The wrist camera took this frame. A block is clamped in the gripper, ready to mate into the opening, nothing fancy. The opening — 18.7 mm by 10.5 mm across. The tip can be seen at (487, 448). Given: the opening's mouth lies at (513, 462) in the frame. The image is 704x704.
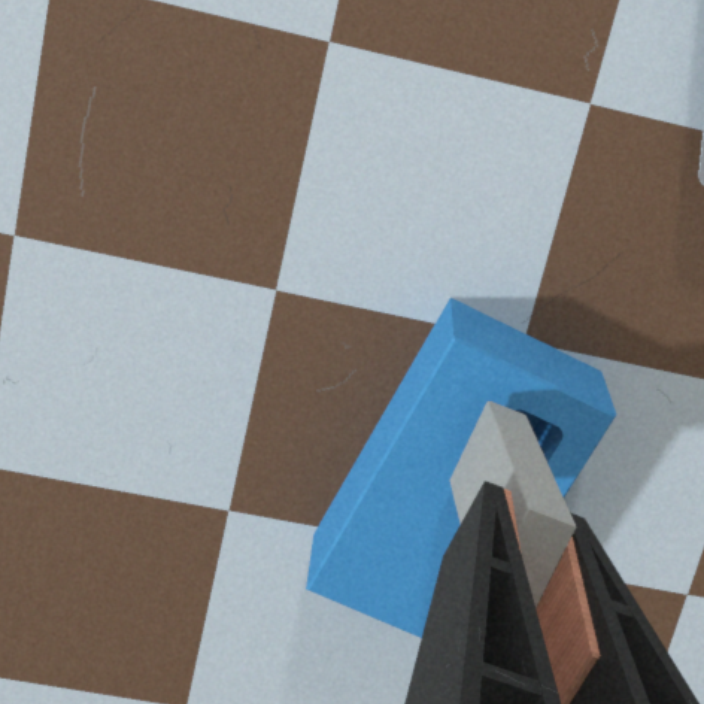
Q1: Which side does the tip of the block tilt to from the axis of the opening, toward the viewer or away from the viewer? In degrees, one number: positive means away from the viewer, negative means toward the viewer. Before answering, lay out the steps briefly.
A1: Tip at (487, 448)
30 mm back along its center line: (515, 529)
If it were straight, that would be at (500, 551)
The difference has a component of 18.2 px toward the viewer
At about 6.07 px/mm, that's 18.2 / 6.07 = 3.0 mm
Its rear end leans asin(3.0 / 30) = 6° that way, so its tip points away from the viewer
Final answer: 6

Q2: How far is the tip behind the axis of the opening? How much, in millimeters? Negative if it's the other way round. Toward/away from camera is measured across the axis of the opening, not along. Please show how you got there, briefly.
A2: Tip at (487, 448), opening at (513, 462)
Gap along the axis ≈ 4.0 mm
Pushed straight in, it lands at (486, 436)
Its miss has a component of 29.0 px toward the viewer
Scale that way ≈ 5.22 px/mm
Offset = 29.0 / 5.22 = 5.6 mm
Final answer: -5.6

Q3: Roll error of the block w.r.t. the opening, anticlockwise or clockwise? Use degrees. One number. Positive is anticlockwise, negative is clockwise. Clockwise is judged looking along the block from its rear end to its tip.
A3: 3

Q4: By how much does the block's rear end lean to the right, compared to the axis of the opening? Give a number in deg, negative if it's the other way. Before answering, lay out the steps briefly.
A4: Tip at (487, 448)
30 mm back along its center line: (515, 529)
If it were straight, that would be at (500, 551)
The difference has a component of 18.3 px to the right
At about 7.01 px/mm, that's 18.3 / 7.01 = 2.6 mm
Its rear end leans asin(2.6 / 30) = 5° that way, so its tip points to the left
Final answer: 5

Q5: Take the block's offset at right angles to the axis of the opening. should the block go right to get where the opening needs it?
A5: yes

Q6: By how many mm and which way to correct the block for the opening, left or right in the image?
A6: 4.0 mm right
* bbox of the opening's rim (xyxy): [460, 405, 567, 517]
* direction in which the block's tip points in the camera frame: [-0.14, -0.19, 0.97]
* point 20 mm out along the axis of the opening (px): (524, 526)
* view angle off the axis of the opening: 30°
